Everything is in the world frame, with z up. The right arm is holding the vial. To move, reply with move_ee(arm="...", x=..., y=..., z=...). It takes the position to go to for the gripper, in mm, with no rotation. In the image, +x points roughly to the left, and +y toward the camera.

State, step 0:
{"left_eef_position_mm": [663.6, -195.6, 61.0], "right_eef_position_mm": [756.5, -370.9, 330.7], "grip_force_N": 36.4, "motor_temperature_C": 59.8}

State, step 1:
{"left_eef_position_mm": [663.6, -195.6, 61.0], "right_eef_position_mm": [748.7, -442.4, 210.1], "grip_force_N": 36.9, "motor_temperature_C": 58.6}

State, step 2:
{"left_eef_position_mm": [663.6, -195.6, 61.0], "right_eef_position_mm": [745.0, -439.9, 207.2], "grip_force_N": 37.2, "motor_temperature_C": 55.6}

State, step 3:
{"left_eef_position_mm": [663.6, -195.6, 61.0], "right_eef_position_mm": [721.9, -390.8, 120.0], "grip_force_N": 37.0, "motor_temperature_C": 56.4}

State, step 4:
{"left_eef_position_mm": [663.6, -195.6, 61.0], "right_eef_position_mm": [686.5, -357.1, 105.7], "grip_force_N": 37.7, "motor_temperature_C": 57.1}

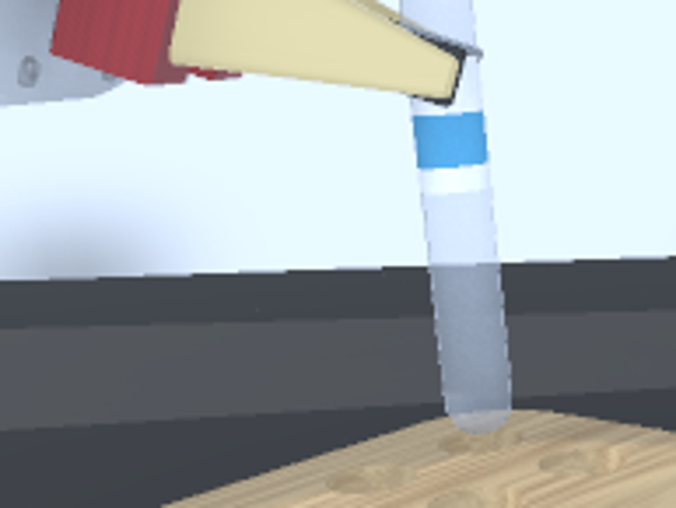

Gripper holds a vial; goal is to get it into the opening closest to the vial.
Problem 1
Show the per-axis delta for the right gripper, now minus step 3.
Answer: [-35.4, 33.7, -14.3]

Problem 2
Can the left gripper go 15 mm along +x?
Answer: move_ee(arm="left", x=678.6, y=-195.6, z=61.0)
